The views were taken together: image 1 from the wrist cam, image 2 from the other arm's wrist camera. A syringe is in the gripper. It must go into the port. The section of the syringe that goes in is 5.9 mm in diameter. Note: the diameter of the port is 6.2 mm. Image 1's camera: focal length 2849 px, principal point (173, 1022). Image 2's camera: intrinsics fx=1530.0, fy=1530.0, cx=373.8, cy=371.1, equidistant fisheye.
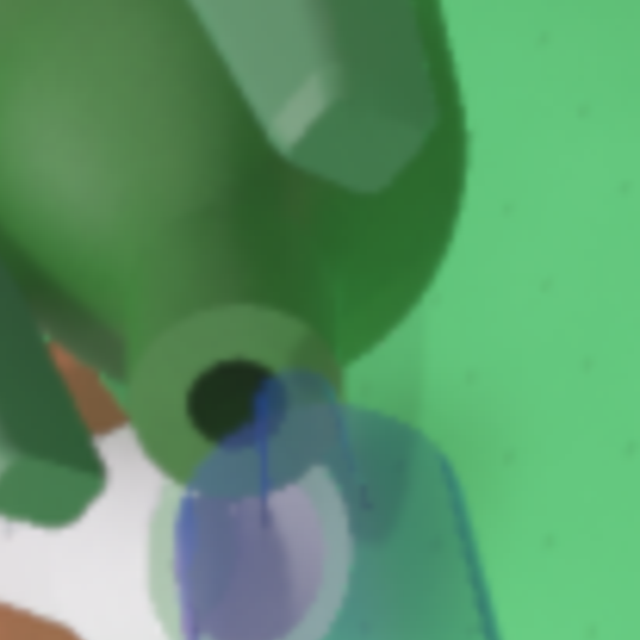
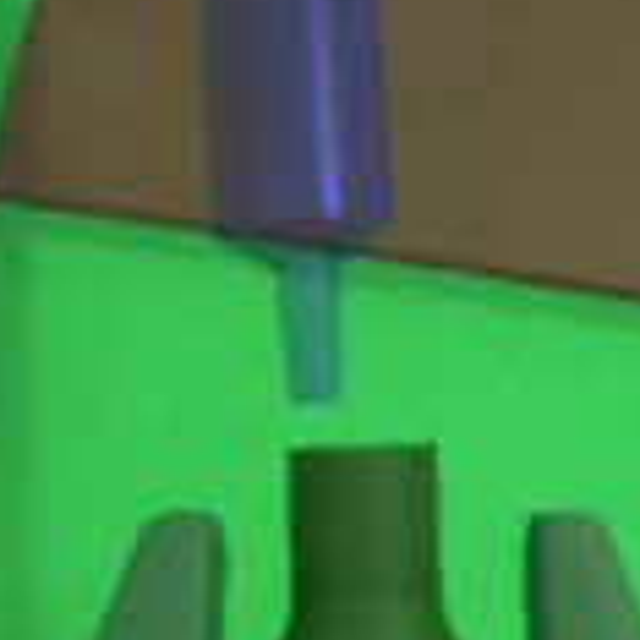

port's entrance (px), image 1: (237, 404)
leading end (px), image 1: (296, 405)
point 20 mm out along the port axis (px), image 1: (250, 590)
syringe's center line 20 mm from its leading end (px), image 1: (329, 586)
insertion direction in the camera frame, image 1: [-0.02, -0.67, 0.74]
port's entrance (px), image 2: (361, 446)
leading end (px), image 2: (316, 401)
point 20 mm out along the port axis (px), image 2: (355, 218)
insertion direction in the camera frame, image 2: [0.03, 1.00, -0.07]
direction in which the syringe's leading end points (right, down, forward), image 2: [0.07, 0.99, -0.08]
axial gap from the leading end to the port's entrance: 4.1 mm
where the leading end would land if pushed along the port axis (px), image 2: (317, 448)
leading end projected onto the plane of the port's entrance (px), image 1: (292, 370)
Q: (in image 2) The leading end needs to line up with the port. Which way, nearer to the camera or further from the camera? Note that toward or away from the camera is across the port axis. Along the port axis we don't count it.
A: nearer
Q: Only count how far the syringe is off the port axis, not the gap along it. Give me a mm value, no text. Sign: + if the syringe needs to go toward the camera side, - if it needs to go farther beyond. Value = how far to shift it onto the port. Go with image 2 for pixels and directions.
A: 1.2
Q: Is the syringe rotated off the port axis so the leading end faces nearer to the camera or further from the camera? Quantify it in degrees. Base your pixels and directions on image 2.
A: nearer, 1°
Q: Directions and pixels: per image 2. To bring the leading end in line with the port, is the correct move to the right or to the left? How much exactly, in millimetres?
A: right, 3.8 mm
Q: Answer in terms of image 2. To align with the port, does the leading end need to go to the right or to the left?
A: right
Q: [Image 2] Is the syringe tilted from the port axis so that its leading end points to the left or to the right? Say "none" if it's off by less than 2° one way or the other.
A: right
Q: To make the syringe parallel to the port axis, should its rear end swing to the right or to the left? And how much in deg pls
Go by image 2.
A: right, 3°
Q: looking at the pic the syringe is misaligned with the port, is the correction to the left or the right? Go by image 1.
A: to the left
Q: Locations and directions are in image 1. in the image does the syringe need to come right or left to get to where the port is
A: left
